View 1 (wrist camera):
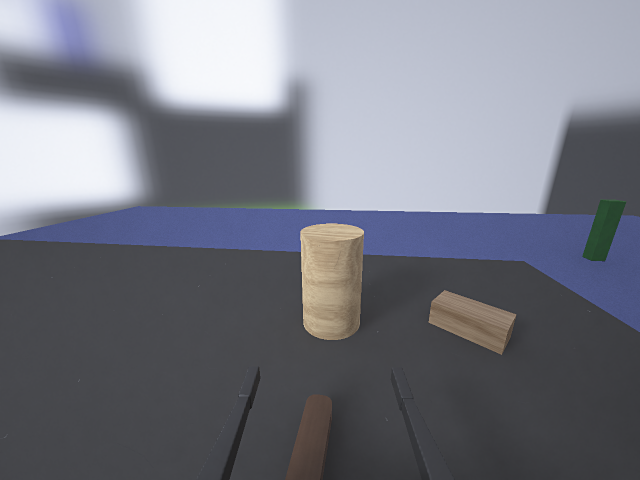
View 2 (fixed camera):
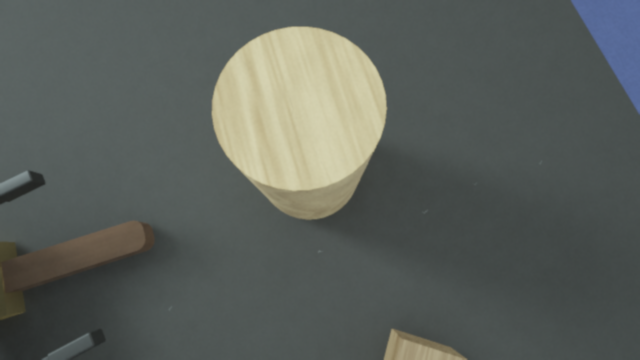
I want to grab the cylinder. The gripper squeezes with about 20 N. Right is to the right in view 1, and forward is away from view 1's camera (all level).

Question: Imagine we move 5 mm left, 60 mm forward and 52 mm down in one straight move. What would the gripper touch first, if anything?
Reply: The paintbrush

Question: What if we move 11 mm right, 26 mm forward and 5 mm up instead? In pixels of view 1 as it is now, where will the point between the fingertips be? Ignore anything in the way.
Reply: (340, 336)

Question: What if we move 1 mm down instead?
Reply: (325, 374)

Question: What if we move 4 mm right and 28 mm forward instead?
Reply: (330, 340)
